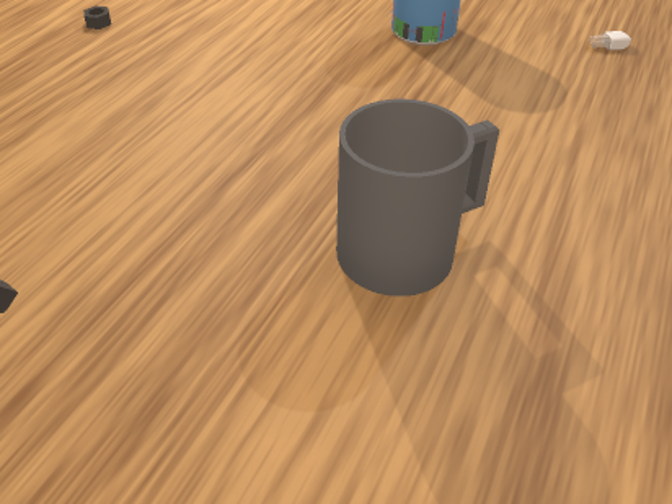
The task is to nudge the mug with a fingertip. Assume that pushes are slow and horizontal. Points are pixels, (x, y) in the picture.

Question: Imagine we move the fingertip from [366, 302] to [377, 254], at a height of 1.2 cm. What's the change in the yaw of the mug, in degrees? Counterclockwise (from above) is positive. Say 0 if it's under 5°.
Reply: -11
